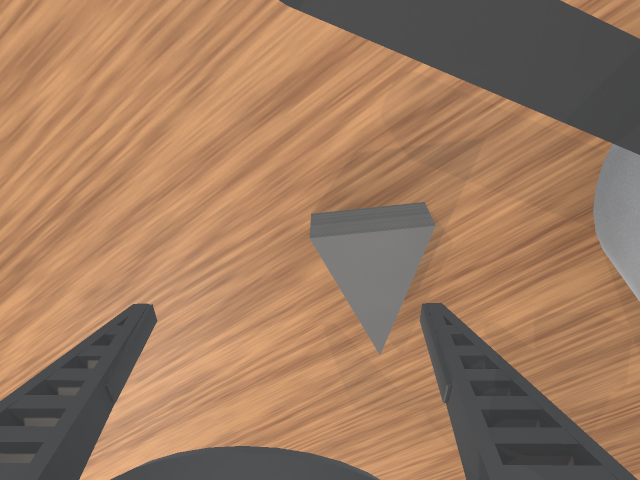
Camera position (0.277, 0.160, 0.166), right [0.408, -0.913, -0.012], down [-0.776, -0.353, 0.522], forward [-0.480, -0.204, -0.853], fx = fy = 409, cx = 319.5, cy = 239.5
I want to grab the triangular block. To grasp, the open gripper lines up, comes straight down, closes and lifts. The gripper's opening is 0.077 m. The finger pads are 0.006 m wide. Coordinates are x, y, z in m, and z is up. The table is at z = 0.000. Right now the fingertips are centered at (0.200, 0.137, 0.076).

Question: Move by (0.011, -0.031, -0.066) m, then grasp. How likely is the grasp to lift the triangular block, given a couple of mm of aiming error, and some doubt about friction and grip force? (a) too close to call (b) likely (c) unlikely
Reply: a

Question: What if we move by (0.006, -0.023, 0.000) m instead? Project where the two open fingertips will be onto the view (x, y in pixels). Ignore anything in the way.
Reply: (237, 324) and (498, 323)

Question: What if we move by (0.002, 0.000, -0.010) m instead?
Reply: (168, 286) and (418, 285)

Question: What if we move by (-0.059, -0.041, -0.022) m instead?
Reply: (239, 403) and (420, 404)

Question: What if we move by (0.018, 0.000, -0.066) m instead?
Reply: (222, 173) and (411, 172)
